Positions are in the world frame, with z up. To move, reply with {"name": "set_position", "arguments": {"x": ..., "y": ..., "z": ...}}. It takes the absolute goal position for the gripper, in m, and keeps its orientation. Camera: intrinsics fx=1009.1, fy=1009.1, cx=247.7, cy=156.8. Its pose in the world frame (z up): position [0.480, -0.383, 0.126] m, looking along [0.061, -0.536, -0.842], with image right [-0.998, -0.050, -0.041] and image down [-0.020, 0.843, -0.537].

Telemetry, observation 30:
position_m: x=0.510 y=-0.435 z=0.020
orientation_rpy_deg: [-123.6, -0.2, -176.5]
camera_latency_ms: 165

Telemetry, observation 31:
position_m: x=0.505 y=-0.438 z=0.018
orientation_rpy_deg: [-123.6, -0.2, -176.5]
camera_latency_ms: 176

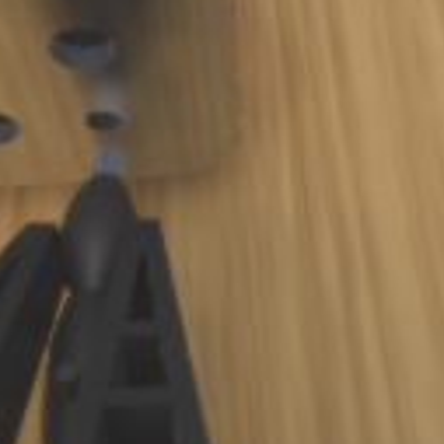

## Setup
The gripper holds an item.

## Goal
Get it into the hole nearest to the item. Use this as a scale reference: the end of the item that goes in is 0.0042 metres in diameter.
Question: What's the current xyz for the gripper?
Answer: x=0.505 y=-0.438 z=0.018

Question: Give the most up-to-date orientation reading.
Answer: [-123.6, -0.2, -176.5]

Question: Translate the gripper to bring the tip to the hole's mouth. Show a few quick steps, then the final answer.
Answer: Now at x=0.505 y=-0.438 z=0.018
Move by x=0.000 y=-0.002 z=0.005
x: 0.505 + 0.000 = 0.505
y: -0.438 - 0.002 = -0.440
z: 0.018 + 0.005 = 0.023
Final answer: {"name": "set_position", "arguments": {"x": 0.505, "y": -0.440, "z": 0.023}}
